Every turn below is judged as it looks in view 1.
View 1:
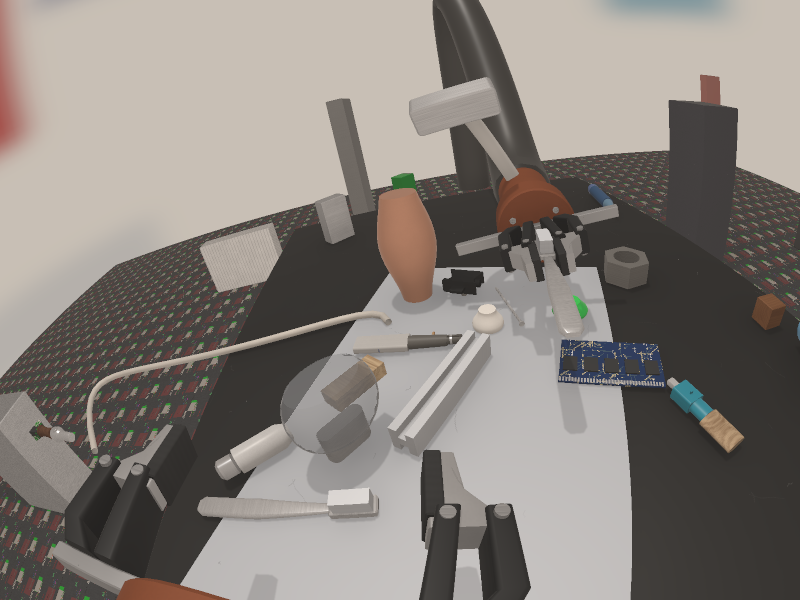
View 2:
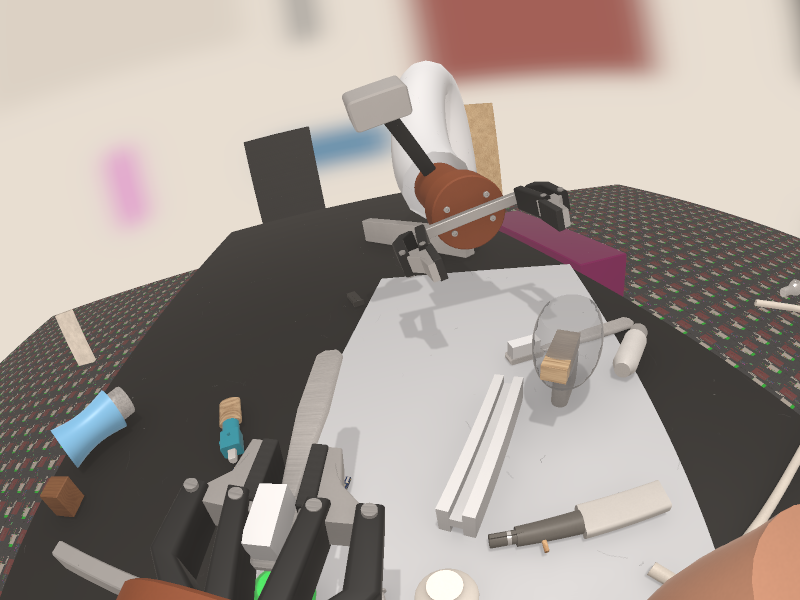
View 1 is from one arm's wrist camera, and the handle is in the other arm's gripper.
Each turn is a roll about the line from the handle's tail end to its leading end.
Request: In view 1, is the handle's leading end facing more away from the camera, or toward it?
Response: Toward

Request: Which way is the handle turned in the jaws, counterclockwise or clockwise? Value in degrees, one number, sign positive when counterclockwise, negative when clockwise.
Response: -10
